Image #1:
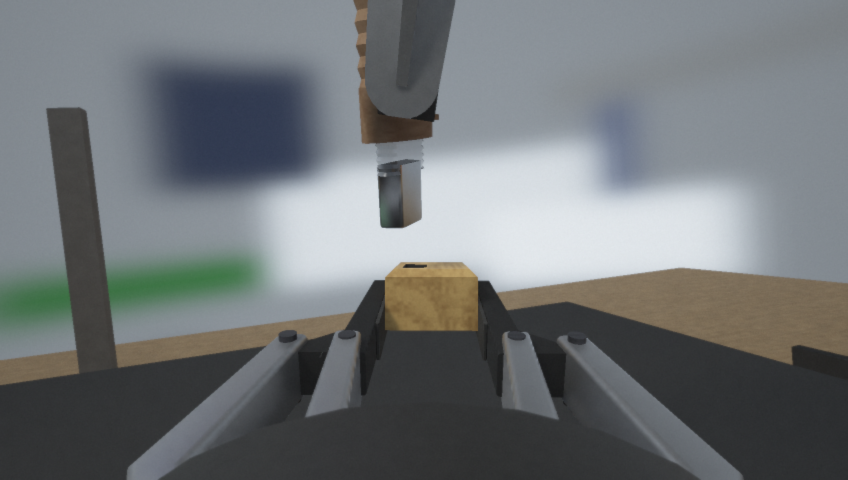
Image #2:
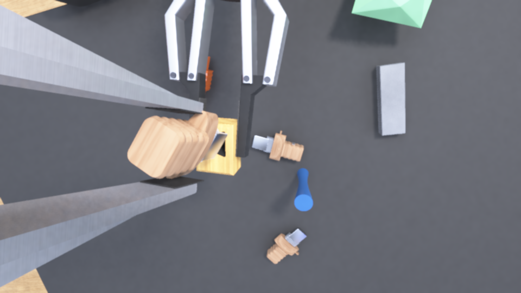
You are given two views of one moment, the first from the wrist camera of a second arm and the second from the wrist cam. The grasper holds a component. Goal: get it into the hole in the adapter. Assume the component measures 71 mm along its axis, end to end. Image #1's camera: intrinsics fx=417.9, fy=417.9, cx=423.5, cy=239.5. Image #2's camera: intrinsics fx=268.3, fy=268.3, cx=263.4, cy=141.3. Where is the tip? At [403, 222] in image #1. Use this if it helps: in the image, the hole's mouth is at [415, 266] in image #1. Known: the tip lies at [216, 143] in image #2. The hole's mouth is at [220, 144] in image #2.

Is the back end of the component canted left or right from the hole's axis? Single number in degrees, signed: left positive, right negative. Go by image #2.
-2
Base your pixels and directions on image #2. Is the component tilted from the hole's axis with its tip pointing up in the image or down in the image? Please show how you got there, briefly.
Tip at [216, 143]
50 mm back along its center line: [179, 145]
If it were straight, that would be at [177, 173]
The difference has a component of 26.9 px up in the image
At about 1.95 px/mm, that's 26.9 / 1.95 = 13.8 mm
Its back end leans asin(13.8 / 50) = 16° that way, so its tip points down in the image
So: Down
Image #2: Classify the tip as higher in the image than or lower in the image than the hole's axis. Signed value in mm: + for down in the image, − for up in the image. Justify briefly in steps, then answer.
Tip at [216, 143], hole at [220, 144]
Gap along the axis ≈ 15.5 mm
Pushed straight in, it lands at [225, 137]
Its miss has a component of 7.3 px up in the image
Scale that way ≈ 1.33 px/mm
Offset = 7.3 / 1.33 = 5.5 mm
So: -5.5
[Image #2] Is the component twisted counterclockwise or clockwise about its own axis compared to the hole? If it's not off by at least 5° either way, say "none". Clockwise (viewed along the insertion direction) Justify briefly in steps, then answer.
Across its tip, its midline runs from [210, 154] to [223, 132]
Matched to the hole, that would run from [215, 156] to [217, 130]
So it's rolled about 26° clockwise
So: Clockwise
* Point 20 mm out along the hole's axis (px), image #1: [415, 210]
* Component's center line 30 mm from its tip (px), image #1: [400, 133]
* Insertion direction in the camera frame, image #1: [0.00, 1.00, 0.01]
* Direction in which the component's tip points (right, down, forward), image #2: [0.19, -0.02, 0.98]
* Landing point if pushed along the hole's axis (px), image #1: [403, 267]
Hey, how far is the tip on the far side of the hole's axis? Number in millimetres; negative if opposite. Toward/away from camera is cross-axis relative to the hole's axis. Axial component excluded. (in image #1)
-5.4
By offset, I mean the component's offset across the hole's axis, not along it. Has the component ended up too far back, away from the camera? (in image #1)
No
